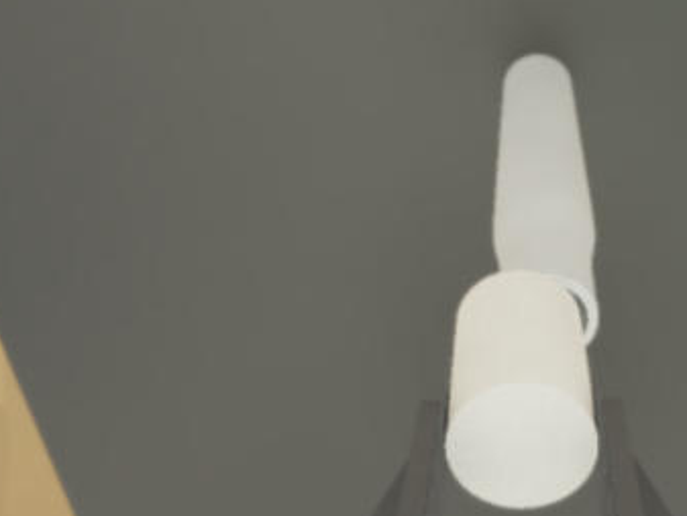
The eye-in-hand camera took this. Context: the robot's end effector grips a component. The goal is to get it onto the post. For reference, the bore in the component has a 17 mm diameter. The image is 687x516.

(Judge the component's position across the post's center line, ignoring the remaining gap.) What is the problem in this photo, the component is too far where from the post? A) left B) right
A
